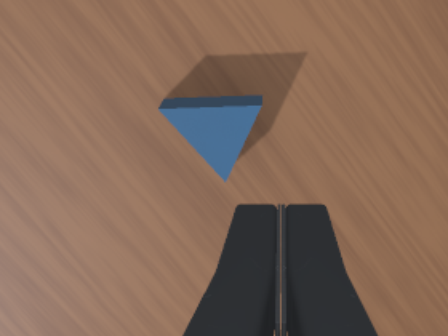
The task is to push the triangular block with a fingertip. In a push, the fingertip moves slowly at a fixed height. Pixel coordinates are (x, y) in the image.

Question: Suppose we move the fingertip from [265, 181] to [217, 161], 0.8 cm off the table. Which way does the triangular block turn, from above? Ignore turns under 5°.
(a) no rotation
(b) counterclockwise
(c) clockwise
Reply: c
